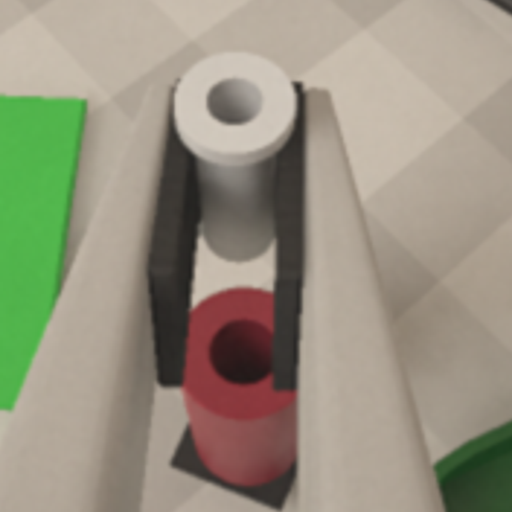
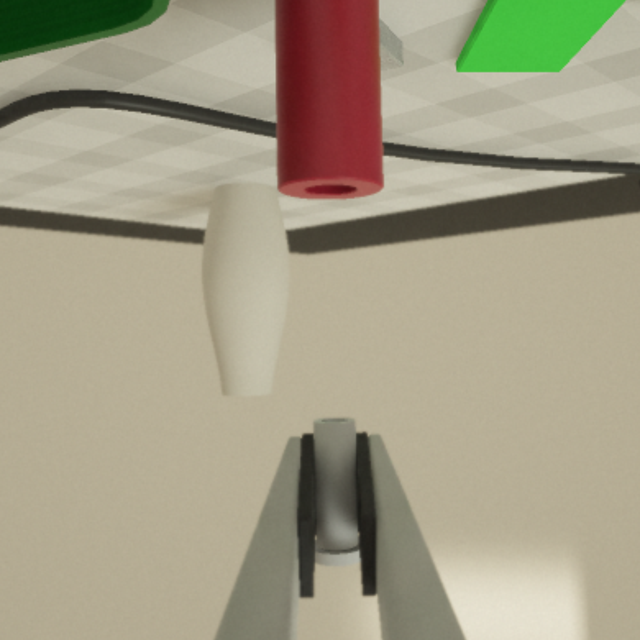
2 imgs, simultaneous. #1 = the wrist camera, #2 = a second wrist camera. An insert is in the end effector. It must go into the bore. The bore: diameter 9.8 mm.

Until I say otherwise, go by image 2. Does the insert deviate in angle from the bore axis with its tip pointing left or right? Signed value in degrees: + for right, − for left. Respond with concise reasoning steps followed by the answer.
Tip at [334, 420]
20 mm back along its center line: [336, 534]
If it were straight, that would be at [336, 535]
The difference has a component of 0.0 px right
At about 5.63 px/mm, that's 0.0 / 5.63 = 0.0 mm
Its tail end leans asin(0.0 / 20) = 0° that way
Final answer: 0
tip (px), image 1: [239, 229]
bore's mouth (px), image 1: [244, 351]
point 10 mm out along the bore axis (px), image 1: [242, 327]
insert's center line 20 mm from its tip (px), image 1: [235, 125]
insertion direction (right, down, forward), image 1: [-0.03, 0.46, 0.89]
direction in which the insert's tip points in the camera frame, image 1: [-0.03, 0.49, 0.87]
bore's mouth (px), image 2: [330, 190]
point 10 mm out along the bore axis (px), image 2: [331, 243]
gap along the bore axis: 42.1 mm
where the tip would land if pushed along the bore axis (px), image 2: [329, 189]
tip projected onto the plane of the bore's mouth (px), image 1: [245, 354]

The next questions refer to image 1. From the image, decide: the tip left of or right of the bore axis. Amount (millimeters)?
right, 0.1 mm

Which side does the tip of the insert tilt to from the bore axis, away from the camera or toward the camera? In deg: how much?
toward, 2°

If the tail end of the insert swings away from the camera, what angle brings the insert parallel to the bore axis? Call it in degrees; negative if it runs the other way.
-2
